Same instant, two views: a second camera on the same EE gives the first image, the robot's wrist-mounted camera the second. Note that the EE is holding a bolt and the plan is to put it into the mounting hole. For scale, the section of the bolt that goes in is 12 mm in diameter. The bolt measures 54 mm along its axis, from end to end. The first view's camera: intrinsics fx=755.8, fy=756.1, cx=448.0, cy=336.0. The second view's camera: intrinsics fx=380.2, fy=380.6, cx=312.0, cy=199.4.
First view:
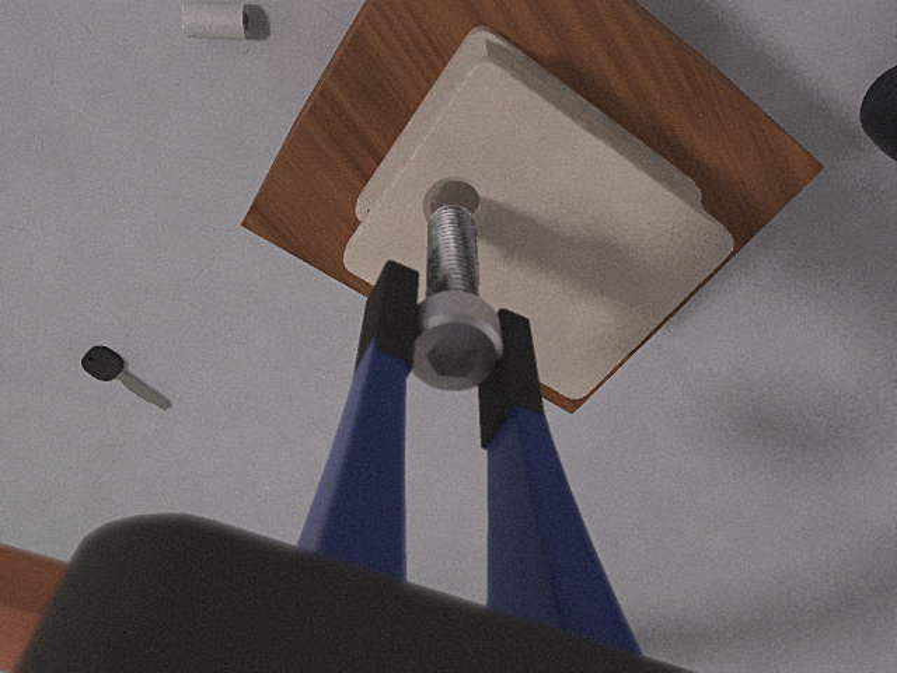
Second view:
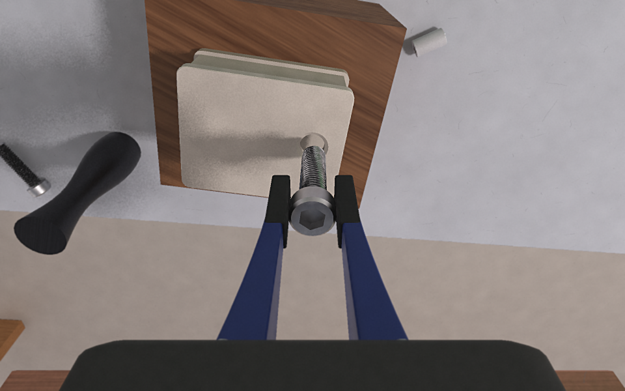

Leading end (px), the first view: (451, 225)
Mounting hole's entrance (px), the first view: (455, 207)
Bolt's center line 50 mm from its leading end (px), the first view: (453, 344)
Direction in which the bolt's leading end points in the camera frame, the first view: [0.00, -0.58, 0.81]
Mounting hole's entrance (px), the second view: (312, 147)
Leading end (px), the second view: (313, 155)
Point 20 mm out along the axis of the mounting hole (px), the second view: (312, 165)
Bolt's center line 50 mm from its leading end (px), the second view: (312, 213)
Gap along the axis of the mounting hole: 10.5 mm
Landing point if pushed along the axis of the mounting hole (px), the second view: (313, 146)
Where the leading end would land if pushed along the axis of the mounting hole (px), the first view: (451, 207)

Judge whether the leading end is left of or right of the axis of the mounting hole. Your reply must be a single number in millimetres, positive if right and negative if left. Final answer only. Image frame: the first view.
-0.9

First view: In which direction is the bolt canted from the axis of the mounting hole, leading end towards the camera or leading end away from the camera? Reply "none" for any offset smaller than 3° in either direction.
none

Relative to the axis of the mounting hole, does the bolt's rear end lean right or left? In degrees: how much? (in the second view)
Left, 0.8°
